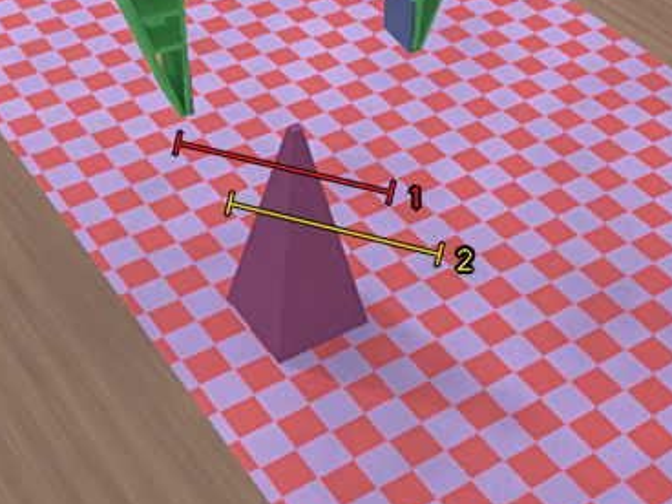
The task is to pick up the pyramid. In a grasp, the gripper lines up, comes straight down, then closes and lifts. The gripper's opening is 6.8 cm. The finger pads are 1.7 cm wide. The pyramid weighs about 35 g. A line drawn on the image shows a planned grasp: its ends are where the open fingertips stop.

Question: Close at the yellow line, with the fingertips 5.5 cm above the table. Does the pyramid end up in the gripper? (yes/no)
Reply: no
